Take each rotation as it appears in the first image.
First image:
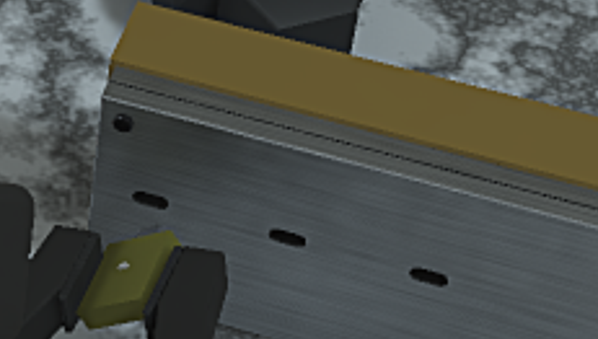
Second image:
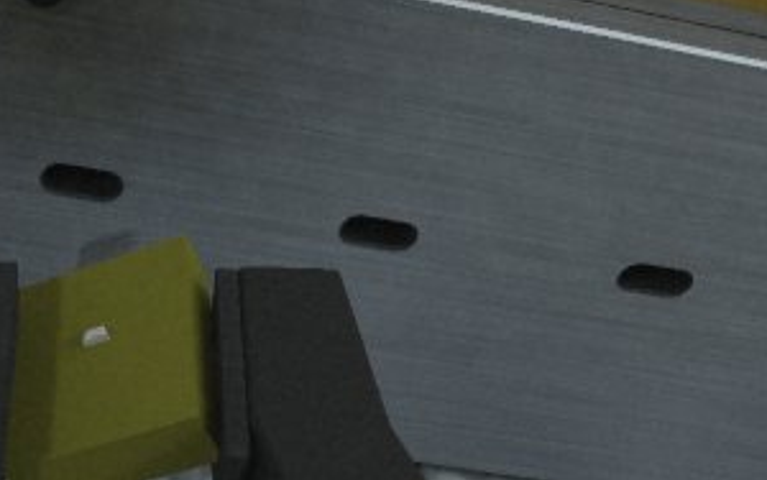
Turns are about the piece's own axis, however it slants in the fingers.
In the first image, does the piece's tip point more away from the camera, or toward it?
Away
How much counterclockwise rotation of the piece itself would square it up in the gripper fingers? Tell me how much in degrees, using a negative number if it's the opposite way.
-25.0
